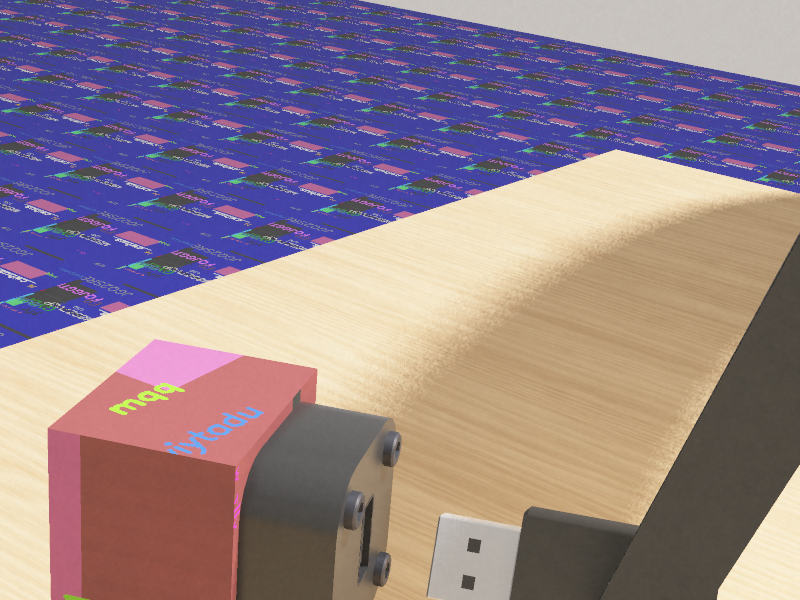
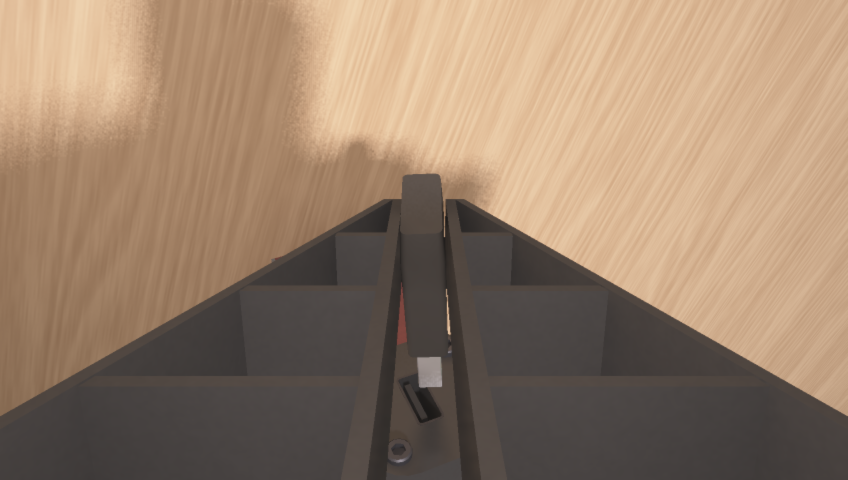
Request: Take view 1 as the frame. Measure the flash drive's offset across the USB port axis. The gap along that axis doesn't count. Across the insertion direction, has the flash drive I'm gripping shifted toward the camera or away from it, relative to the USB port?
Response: It has shifted toward the camera.
